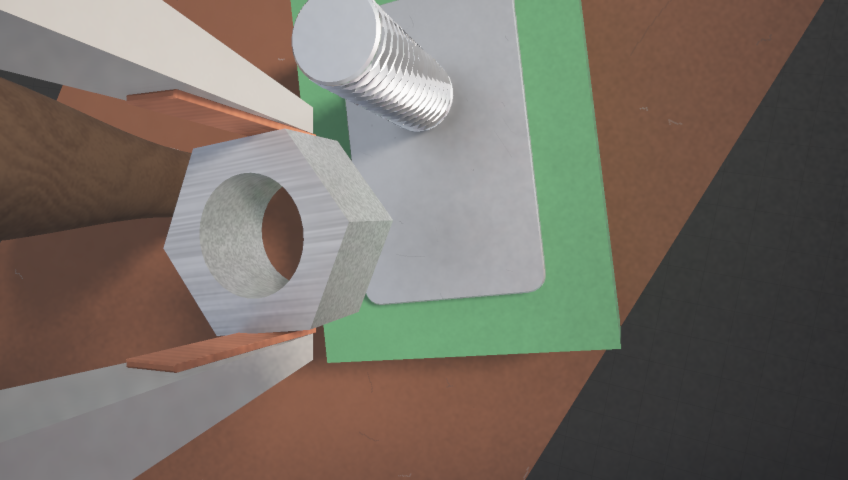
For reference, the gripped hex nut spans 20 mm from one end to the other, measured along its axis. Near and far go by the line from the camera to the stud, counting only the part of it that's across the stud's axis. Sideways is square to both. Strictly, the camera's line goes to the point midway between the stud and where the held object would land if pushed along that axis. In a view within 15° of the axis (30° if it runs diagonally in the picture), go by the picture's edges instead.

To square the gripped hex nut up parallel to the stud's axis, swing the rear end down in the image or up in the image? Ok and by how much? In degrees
Up, 3°
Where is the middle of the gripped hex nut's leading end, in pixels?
[306, 232]
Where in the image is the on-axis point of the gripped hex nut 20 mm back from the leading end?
[250, 235]
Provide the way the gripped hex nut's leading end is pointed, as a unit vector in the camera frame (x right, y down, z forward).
[0.35, -0.05, 0.94]
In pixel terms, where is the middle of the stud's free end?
[333, 34]
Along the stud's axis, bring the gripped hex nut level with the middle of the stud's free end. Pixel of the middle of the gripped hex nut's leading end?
[309, 232]
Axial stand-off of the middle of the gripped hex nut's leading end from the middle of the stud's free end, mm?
1.3 mm
